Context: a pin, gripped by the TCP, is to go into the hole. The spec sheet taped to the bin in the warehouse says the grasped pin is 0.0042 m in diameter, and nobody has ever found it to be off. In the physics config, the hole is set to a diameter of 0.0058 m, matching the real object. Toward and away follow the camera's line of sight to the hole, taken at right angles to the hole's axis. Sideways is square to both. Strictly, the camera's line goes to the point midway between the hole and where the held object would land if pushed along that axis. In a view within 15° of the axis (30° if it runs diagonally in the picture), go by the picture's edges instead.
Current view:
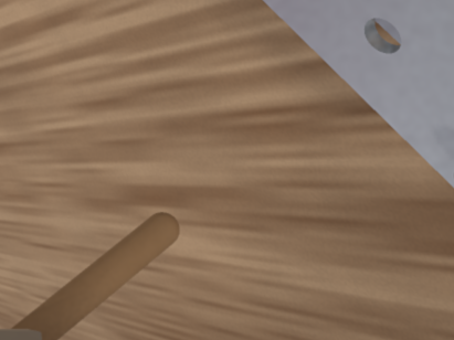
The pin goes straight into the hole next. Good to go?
Not yet. Move the pin 2.1 mm toward the top of the picture and 3.6 mm nearer to the camera. Then push it straight in.

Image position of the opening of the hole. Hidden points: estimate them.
(382, 36)

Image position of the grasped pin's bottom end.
(173, 220)

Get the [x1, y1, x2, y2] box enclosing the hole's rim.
[364, 18, 401, 53]

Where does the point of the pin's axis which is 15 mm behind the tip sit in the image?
(89, 289)

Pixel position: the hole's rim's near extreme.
(394, 26)

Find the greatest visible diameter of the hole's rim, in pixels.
42

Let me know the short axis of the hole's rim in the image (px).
29

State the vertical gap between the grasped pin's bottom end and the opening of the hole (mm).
43.9

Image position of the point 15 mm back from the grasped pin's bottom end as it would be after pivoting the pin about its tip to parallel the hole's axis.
(87, 288)
